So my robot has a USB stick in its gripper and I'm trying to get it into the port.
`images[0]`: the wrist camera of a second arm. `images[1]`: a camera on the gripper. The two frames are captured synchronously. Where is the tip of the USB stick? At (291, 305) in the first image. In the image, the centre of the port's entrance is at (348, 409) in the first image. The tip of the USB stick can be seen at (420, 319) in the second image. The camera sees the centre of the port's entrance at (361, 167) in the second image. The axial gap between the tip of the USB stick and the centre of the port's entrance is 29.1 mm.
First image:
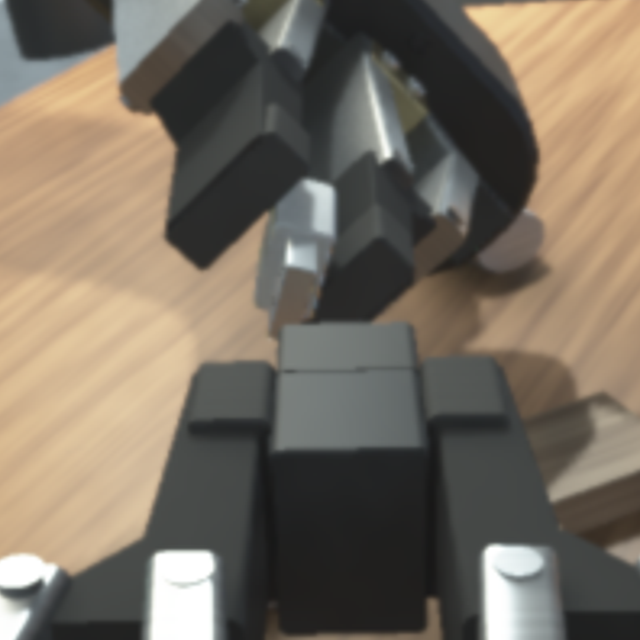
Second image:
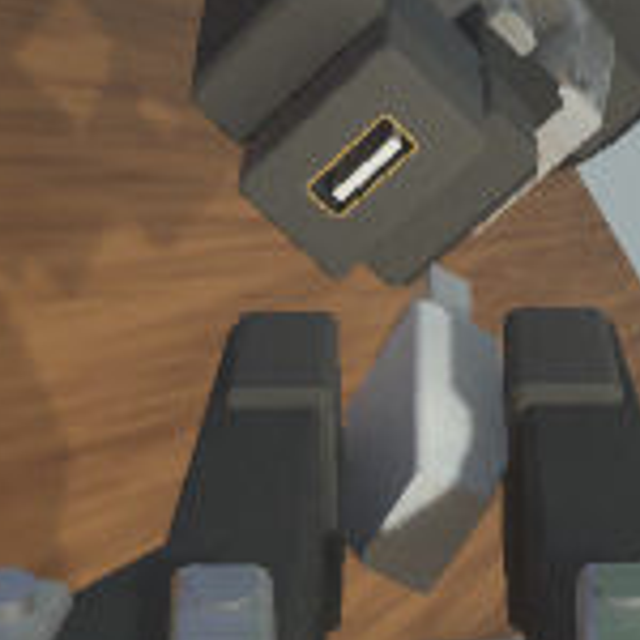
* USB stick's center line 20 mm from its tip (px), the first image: (294, 253)
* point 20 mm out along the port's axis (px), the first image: (346, 341)
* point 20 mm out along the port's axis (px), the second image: (356, 240)
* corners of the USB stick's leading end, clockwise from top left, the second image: (431, 262), (470, 282), (410, 375), (372, 356)
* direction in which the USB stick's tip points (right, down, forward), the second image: [0.03, -0.49, 0.87]
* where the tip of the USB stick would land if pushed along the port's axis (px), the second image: (419, 205)
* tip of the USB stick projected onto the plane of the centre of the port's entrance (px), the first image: (285, 399)
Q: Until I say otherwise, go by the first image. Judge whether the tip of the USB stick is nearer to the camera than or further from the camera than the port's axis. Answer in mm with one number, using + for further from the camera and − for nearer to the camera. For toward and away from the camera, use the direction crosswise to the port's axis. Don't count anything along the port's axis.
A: -1
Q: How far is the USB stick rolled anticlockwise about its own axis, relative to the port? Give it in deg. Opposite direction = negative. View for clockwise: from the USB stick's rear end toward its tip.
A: 17
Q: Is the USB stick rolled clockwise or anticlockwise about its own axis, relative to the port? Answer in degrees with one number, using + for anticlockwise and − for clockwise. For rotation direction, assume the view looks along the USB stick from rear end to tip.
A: 17
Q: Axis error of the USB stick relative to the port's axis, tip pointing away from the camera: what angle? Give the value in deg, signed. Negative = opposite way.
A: 0
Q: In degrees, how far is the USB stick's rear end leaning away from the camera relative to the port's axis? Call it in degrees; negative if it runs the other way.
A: 0
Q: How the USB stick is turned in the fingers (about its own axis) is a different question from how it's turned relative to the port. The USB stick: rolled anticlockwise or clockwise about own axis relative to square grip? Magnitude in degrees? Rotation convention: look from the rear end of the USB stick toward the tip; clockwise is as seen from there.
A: clockwise, 30°
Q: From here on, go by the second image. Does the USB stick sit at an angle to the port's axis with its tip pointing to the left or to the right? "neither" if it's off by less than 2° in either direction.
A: neither
